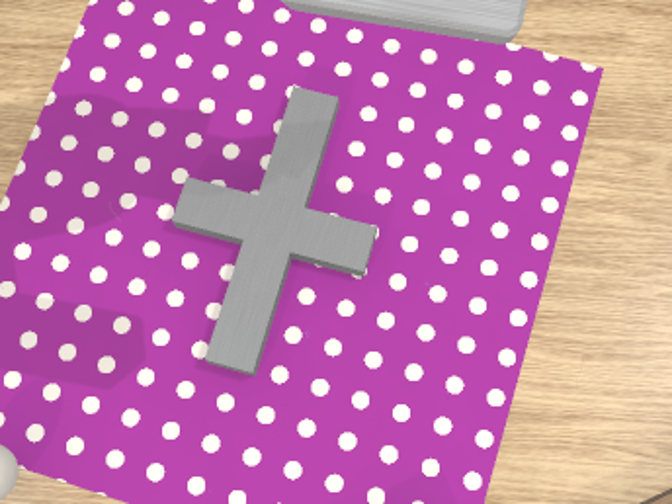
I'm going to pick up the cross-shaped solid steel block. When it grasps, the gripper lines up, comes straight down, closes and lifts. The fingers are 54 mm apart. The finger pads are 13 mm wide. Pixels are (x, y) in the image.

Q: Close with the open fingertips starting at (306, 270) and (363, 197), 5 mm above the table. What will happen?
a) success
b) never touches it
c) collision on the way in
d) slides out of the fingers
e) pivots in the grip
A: e
